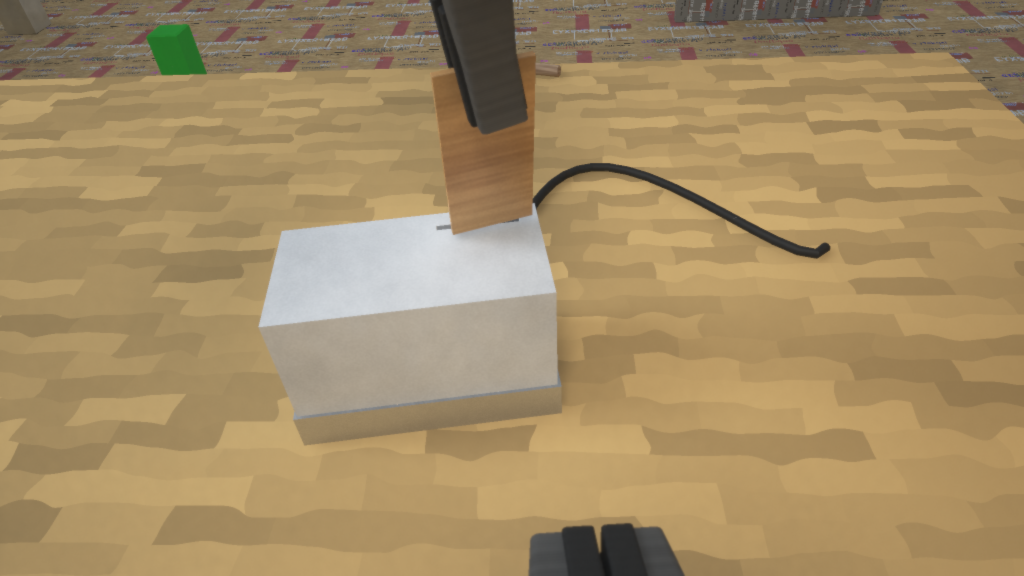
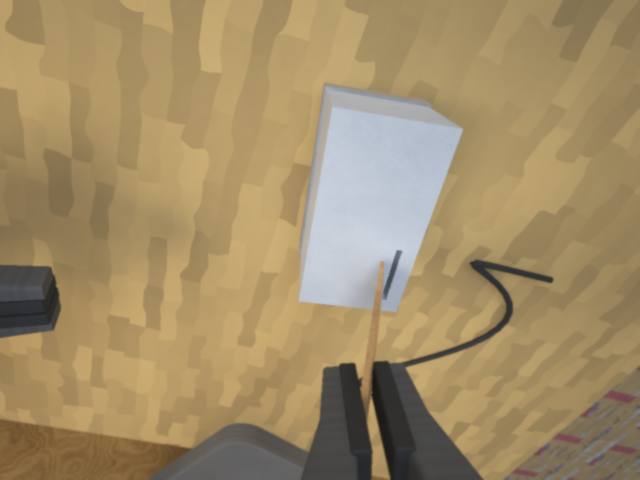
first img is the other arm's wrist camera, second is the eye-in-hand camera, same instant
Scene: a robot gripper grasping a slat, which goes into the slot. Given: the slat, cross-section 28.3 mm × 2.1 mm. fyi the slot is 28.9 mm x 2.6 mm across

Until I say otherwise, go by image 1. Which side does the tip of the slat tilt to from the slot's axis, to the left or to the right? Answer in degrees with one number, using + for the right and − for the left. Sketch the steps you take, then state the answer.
Tip at [492, 223]
30 mm back along its center line: [488, 160]
If it were straight, that would be at [485, 145]
The difference has a component of 2.0 px to the right
At about 3.24 px/mm, that's 2.0 / 3.24 = 0.6 mm
Its back end leans asin(0.6 / 30) = 1° that way, so its tip points to the left
So: -1
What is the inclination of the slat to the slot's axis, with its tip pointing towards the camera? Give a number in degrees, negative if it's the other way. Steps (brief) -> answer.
If it were straight, the slat would be seen about 54° from end-on
It's seen about 40° from end-on
Its back end leans 54 - 40 = 14° nearer to the camera, so its tip points further from the camera
So: -14
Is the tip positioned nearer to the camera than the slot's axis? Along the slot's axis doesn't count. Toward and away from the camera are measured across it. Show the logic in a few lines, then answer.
Image 1: tip at [492, 223], slot at [478, 223]
Image 2: tip at [380, 286], slot at [391, 276]
Let g be the gap along the axis, d the offset away from image 1's camera, and s the offset to the right in image 1
s ≈ 4.8 mm
In image 1 it looks -0.5 mm out along the axis: 0.81 g + 0.58 d - 0.01 s = -0.5
In image 2 it looks -6.0 mm across the axis (right is positive): 0.86 d - 0.51 s = -6.0
Solving: g = 2.4 mm, d = -4.1 mm
So: yes
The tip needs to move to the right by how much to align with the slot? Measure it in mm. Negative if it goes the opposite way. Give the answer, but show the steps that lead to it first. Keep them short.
Tip at [492, 223], slot at [478, 223]
Gap along the axis ≈ 2.3 mm
Pushed straight in, it lands at [492, 228]
Its miss has a component of 13.9 px to the right
Scale that way ≈ 2.88 px/mm
Offset = 13.9 / 2.88 = 4.8 mm
So: -4.8
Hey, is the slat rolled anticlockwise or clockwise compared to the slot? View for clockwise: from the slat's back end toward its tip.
anticlockwise
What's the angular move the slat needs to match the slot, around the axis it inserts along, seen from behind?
11 degrees clockwise
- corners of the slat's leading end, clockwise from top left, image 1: [451, 231], [530, 211], [532, 215], [453, 235]
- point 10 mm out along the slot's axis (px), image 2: [395, 290]
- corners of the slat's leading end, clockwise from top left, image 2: [380, 260], [384, 261], [381, 310], [376, 309]
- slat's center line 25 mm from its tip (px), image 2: [375, 323]
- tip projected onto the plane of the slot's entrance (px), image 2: [379, 283]
